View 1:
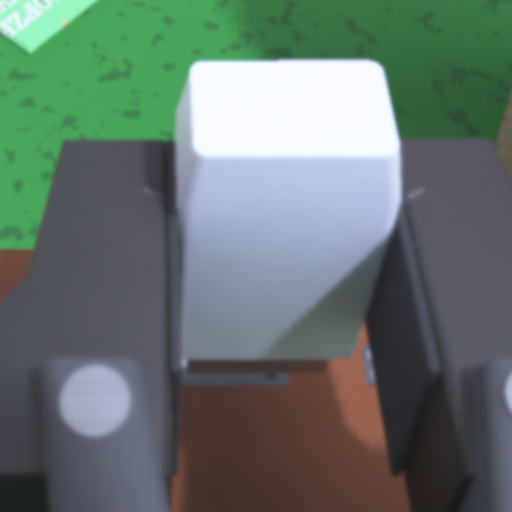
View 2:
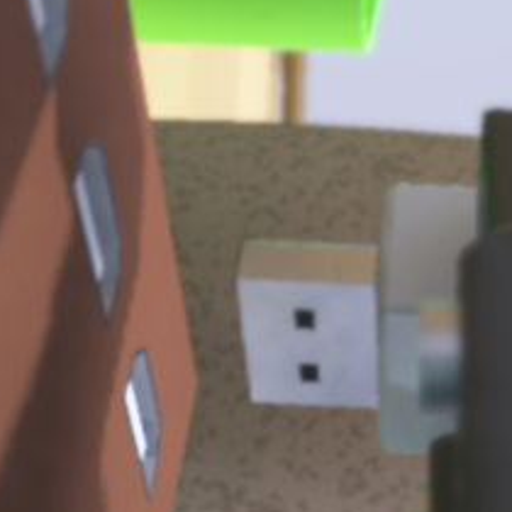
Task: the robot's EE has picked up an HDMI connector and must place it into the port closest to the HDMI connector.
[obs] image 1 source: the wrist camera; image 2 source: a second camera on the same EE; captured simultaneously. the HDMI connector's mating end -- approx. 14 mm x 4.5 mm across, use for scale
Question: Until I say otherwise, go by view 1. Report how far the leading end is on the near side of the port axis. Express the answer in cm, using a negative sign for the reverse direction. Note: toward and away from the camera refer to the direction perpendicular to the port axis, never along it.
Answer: 0.35
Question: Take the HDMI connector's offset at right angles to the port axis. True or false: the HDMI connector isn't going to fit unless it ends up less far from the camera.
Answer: False
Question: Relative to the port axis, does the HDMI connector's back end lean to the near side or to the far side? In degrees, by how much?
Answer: 0°
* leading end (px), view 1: (254, 352)
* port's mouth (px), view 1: (217, 357)
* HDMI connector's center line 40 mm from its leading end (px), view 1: (289, 117)
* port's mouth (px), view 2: (100, 225)
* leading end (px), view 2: (246, 313)
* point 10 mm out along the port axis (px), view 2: (249, 232)
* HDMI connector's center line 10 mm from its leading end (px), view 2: (397, 320)
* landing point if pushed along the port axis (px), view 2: (92, 306)
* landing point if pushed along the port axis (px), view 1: (247, 394)
